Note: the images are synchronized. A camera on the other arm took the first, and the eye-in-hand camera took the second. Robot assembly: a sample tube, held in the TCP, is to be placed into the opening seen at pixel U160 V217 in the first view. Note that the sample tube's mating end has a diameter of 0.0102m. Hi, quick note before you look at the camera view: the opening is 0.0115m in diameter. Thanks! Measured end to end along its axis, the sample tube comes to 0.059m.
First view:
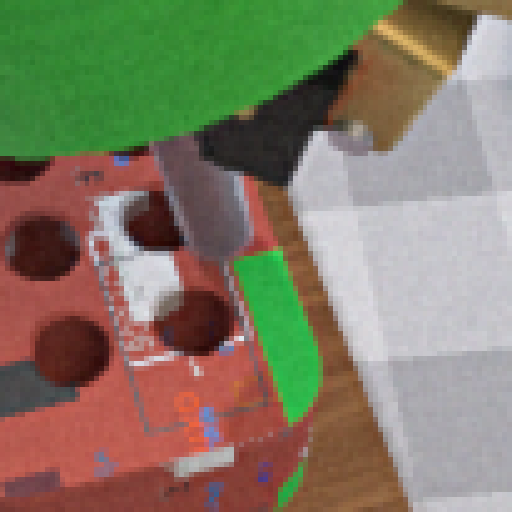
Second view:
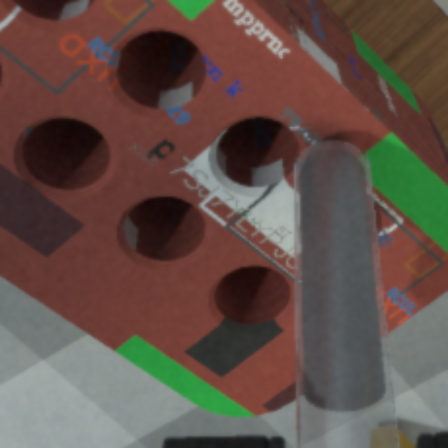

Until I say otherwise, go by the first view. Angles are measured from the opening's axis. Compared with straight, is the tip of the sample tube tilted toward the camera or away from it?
The tip is tilted 9.4° away from the camera.
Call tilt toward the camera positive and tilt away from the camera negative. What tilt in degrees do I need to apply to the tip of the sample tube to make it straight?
+9.4°
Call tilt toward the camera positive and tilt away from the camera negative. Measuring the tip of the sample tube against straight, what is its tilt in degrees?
-9.4°
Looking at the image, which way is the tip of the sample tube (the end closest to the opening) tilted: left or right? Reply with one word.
right
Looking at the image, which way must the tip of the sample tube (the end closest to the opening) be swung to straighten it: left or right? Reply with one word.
left
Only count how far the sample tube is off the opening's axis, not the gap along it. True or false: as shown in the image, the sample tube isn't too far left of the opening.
True
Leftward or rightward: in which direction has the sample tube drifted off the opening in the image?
Rightward
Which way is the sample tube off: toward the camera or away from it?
Toward the camera, 4.3 mm.
